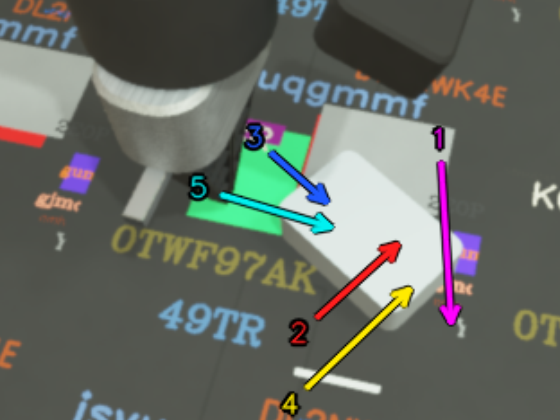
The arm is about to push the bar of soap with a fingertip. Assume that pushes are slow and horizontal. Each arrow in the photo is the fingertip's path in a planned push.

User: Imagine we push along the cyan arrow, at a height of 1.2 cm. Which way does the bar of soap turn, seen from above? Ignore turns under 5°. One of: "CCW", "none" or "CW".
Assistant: none
